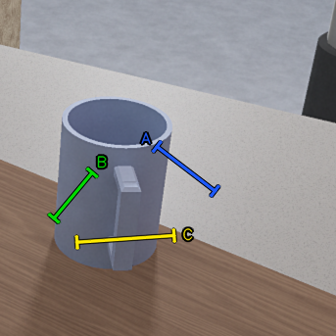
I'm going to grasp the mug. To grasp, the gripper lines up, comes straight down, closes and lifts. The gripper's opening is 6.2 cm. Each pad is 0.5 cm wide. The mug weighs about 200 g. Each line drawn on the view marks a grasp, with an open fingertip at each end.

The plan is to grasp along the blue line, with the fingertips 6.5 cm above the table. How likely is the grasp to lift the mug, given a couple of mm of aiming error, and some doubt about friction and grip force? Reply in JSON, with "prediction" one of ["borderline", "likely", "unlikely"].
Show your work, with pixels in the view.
Open fingertips: (156, 146) and (214, 191)
Way in: a finger hits the mug at (158, 113).
Answer: {"prediction": "unlikely"}
